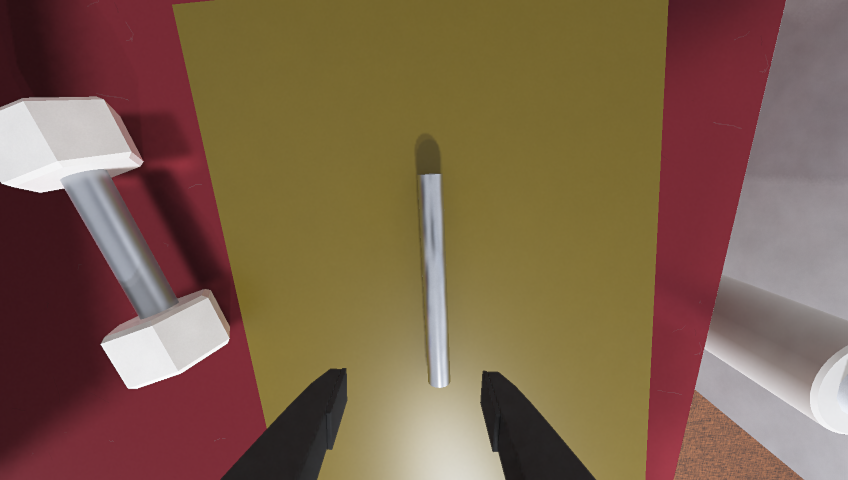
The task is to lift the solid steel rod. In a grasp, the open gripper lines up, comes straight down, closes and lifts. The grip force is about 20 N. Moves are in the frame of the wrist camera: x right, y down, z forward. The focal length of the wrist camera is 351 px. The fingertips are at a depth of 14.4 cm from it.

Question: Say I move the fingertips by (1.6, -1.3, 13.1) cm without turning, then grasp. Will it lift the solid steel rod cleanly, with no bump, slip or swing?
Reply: Yes.

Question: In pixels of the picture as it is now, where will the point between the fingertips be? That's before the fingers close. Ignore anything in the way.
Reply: (439, 300)

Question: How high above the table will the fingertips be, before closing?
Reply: 0.7 cm
